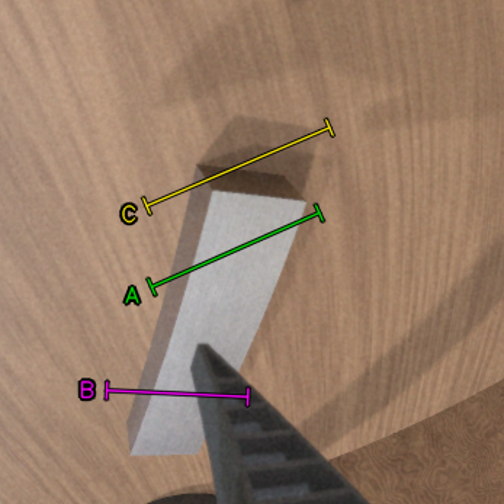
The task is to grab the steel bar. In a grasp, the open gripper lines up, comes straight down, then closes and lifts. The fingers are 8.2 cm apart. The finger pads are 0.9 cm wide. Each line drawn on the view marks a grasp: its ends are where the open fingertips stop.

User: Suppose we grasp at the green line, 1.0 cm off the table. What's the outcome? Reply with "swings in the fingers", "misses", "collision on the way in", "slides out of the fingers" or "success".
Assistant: swings in the fingers
